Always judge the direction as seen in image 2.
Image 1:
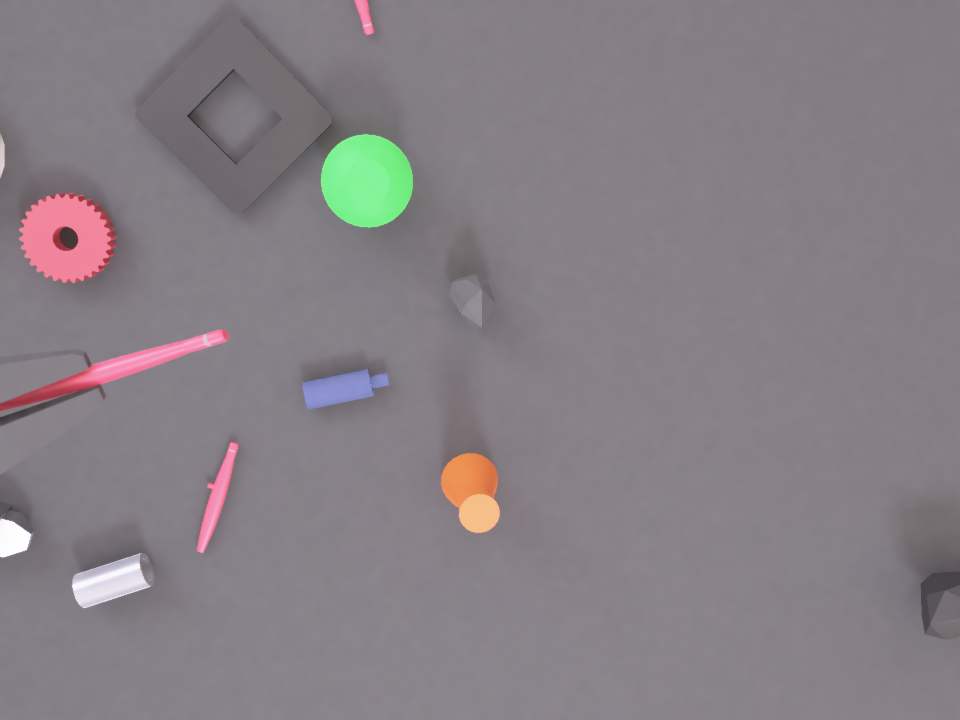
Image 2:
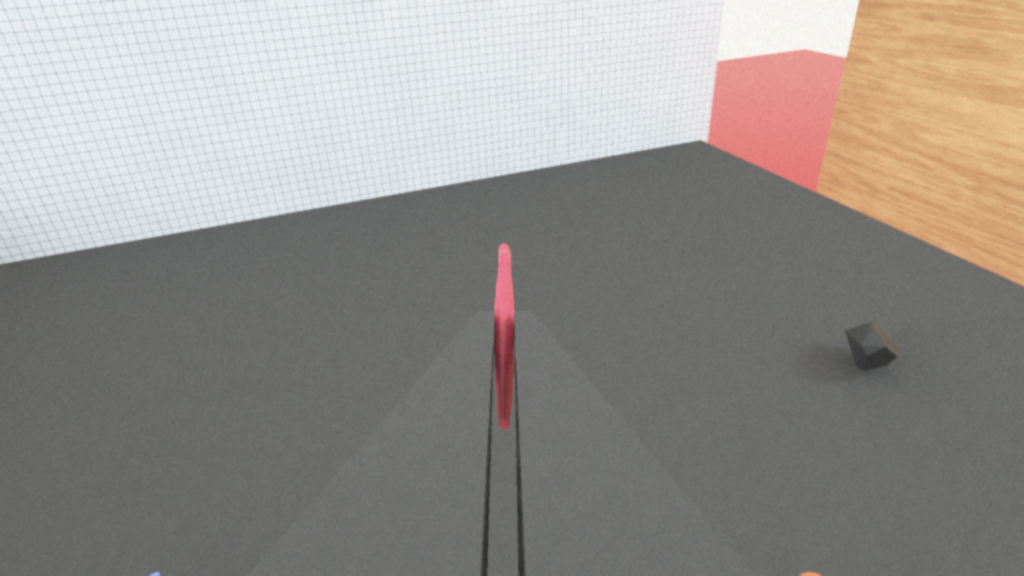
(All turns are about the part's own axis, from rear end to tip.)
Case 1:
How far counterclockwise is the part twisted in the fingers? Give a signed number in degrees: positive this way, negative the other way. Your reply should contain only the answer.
16.9
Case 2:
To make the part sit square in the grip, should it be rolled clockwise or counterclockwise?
Clockwise
